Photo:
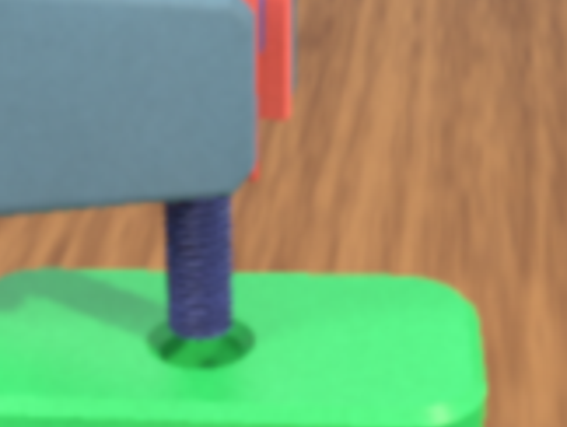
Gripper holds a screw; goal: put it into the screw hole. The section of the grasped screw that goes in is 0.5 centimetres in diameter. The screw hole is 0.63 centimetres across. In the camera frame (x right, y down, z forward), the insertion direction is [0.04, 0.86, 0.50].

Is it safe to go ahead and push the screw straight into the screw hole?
Yes. It's lined up and straight, so push it straight in.

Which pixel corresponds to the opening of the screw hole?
(200, 340)

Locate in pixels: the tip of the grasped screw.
(200, 324)

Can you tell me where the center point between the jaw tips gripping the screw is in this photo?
(274, 57)

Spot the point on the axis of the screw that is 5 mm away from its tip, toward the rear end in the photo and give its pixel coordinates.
(198, 265)

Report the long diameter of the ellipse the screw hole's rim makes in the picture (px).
85 px

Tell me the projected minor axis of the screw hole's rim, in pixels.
43 px

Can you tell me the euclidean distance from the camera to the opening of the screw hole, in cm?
12.1 cm

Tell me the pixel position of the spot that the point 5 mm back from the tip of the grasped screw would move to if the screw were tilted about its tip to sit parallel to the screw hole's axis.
(198, 265)

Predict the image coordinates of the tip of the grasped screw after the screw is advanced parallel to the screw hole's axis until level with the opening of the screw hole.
(200, 340)
